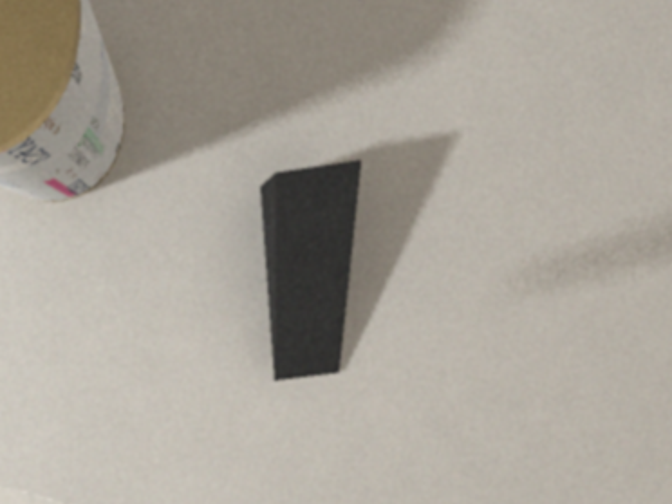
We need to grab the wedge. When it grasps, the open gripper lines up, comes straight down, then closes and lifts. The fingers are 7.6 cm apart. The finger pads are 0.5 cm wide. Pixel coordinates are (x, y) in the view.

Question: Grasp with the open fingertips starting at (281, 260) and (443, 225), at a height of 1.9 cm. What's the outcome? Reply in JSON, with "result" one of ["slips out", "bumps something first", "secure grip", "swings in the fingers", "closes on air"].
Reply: {"result": "bumps something first"}
